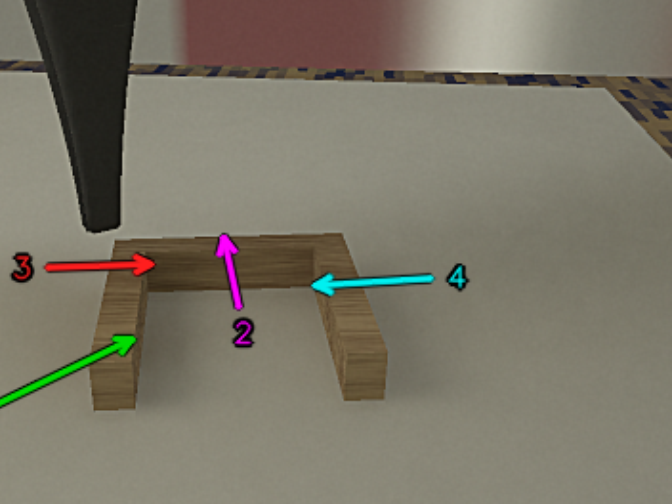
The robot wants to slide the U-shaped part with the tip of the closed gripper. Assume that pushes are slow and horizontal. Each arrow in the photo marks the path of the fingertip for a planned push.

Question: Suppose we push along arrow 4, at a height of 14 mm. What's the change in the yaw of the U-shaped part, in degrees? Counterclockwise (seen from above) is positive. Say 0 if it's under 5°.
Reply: 0
